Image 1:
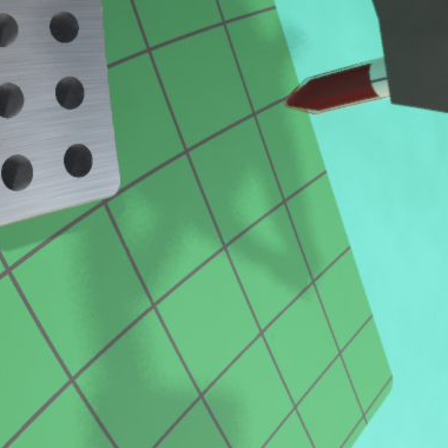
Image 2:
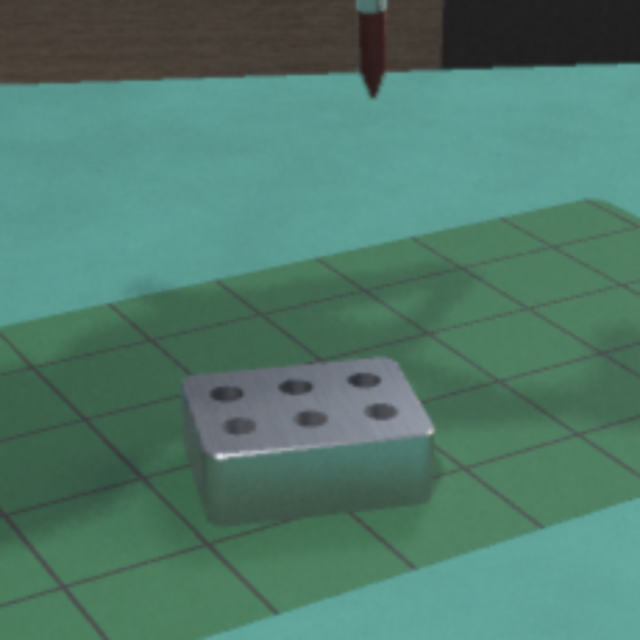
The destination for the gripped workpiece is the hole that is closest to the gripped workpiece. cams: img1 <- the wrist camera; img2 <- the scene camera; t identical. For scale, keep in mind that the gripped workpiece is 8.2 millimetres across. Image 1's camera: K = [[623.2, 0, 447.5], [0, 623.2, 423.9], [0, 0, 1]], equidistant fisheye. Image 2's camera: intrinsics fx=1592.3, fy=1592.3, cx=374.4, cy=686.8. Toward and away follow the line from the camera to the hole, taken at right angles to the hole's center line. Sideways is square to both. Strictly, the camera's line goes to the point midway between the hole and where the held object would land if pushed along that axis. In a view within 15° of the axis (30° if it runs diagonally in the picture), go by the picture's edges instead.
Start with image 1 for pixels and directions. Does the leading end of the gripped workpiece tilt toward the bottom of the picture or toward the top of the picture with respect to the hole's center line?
Down
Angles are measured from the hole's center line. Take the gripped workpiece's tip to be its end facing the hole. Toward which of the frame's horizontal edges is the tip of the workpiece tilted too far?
Toward the bottom edge
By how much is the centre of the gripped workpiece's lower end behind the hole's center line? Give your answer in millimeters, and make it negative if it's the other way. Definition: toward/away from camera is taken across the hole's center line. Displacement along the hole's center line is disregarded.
-1
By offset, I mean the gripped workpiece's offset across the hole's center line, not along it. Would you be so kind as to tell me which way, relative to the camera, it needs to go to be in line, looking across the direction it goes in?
Away from the camera
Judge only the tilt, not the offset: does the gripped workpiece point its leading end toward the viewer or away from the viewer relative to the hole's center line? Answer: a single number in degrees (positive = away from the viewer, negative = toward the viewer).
1
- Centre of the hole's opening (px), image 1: x=78, y=160
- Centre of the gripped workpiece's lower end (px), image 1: x=286, y=103
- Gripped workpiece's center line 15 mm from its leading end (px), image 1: x=342, y=87
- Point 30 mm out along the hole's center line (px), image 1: x=133, y=140
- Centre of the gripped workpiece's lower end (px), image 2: x=373, y=99
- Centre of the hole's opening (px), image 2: x=364, y=380
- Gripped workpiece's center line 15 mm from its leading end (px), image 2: x=372, y=43
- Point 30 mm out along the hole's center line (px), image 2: x=365, y=289
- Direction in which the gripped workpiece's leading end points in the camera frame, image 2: [0.02, 0.78, 0.63]
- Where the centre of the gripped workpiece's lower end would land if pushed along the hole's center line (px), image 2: x=369, y=381
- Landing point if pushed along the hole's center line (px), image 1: x=75, y=165
